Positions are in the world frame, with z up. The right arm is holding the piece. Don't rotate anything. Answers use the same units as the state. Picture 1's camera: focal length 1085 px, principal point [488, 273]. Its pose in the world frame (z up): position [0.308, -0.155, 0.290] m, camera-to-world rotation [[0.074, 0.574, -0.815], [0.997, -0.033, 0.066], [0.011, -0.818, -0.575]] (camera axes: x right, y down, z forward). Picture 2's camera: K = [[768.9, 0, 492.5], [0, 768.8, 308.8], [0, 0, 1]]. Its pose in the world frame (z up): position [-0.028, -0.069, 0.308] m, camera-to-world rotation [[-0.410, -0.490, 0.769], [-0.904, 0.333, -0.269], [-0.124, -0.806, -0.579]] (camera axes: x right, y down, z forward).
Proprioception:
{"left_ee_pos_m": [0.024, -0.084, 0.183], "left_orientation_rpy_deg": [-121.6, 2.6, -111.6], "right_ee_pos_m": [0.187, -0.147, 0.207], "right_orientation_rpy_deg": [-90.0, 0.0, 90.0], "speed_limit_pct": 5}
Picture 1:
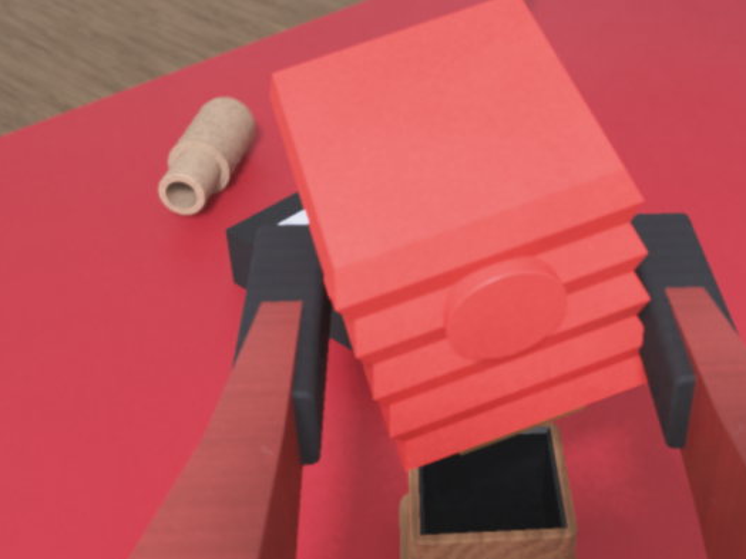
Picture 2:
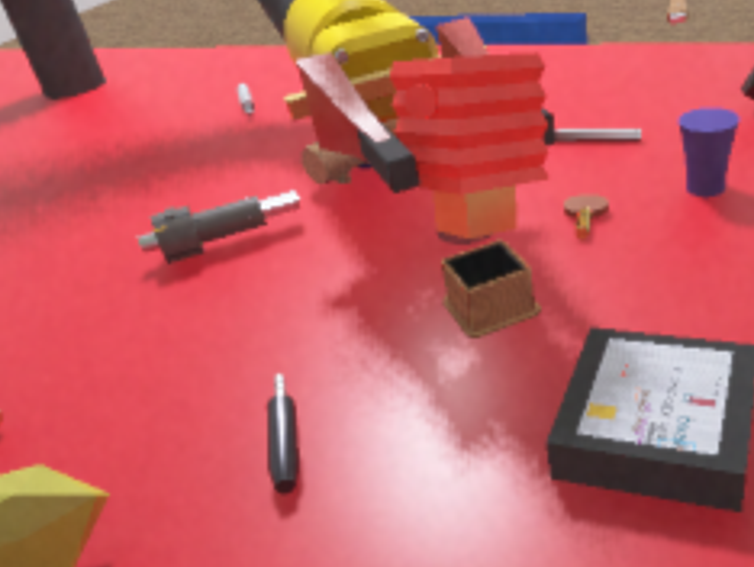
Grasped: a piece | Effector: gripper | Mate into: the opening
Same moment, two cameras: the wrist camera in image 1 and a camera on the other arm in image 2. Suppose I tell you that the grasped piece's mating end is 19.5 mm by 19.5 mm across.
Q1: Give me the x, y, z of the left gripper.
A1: [0.024, -0.084, 0.183]
